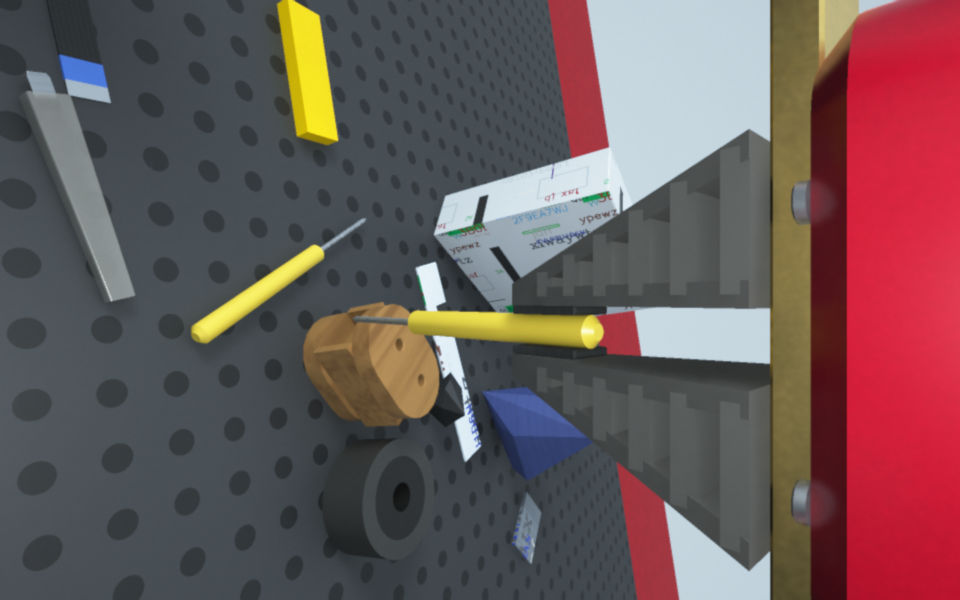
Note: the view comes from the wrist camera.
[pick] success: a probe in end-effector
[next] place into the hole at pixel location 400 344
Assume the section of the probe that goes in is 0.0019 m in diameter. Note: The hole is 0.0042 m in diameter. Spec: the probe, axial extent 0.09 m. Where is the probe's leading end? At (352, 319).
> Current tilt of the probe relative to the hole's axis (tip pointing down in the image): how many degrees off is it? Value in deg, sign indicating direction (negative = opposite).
-7.4

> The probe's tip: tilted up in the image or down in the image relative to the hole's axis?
up

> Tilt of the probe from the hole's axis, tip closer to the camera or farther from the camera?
farther

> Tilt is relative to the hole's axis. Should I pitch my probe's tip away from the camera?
No.

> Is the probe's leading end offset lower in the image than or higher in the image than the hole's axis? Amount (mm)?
higher, 10.8 mm

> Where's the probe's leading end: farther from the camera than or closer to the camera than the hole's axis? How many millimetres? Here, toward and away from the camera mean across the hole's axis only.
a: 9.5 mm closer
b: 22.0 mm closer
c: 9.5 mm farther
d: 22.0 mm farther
b

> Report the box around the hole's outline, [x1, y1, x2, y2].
[396, 338, 403, 350]

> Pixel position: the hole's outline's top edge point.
(399, 338)

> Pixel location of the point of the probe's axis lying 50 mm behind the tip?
(456, 324)

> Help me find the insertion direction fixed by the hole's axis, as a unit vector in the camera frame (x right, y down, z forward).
[-0.87, 0.15, 0.48]

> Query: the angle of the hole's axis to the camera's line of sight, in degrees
52.0 degrees

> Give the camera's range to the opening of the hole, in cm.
18.2 cm

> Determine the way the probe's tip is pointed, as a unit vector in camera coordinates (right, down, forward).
[-0.68, 0.00, 0.73]

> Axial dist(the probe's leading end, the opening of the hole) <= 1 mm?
yes

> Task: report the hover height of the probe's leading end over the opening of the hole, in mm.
0.2 mm

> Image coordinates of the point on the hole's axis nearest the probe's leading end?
(400, 344)

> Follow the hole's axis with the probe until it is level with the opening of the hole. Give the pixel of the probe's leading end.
(351, 319)
